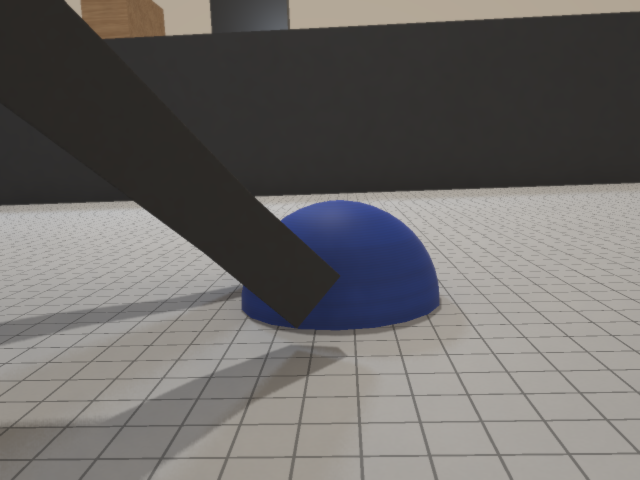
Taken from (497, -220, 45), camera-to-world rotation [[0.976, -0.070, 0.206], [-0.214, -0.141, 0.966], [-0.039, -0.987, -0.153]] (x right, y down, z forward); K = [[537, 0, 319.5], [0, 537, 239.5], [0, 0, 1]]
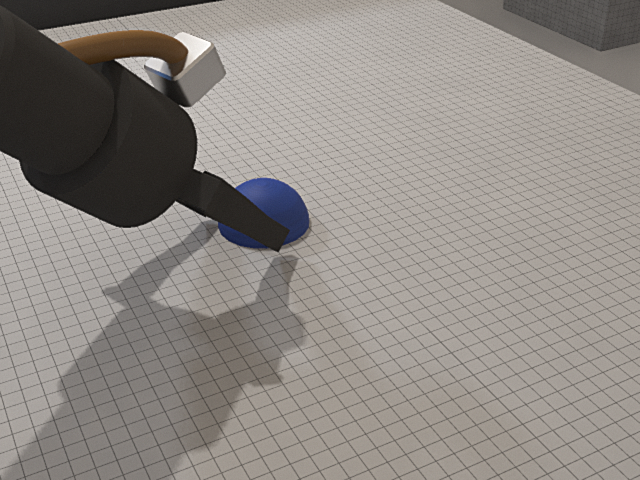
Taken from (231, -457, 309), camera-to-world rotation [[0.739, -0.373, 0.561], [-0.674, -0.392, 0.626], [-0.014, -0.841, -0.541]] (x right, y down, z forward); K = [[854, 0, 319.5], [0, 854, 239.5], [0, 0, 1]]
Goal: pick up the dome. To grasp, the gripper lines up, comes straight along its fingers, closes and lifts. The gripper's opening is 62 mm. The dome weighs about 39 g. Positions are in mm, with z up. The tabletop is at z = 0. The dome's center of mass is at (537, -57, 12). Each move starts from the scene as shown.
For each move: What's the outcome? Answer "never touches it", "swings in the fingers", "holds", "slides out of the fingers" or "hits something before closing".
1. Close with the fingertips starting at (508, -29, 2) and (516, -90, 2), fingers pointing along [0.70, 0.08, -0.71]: hits something before closing
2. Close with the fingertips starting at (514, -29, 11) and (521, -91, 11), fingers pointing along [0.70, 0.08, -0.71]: slides out of the fingers
